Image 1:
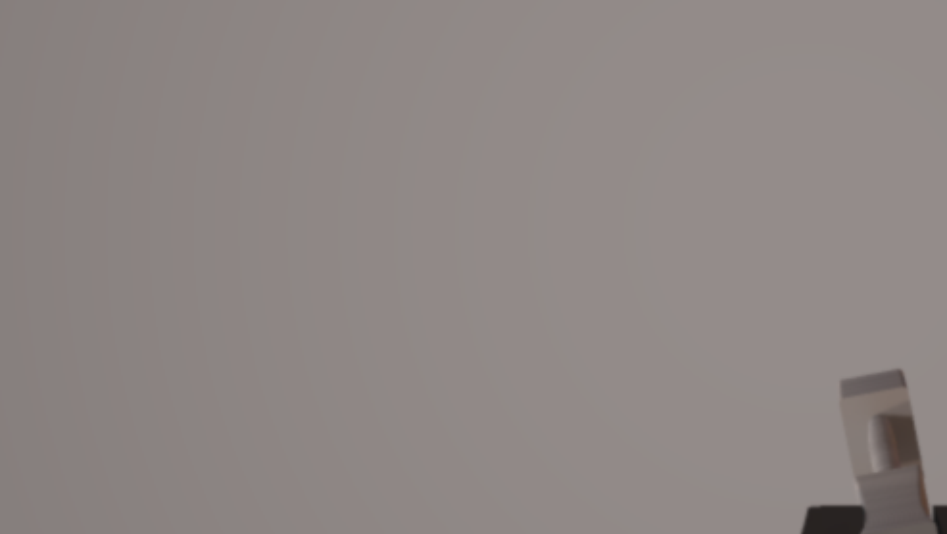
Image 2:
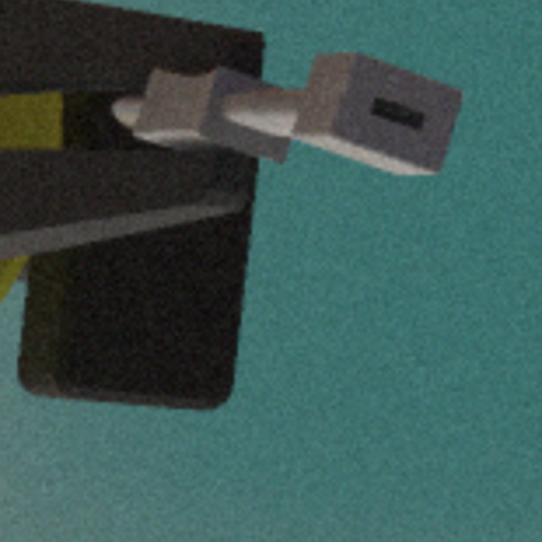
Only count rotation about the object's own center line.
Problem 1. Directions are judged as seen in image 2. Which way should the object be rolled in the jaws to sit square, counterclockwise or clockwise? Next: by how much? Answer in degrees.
11 degrees counterclockwise
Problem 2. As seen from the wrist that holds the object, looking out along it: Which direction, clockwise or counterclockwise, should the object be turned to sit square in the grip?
clockwise
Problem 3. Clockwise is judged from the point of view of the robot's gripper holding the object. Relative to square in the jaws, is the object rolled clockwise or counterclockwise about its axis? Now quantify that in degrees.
11 degrees counterclockwise
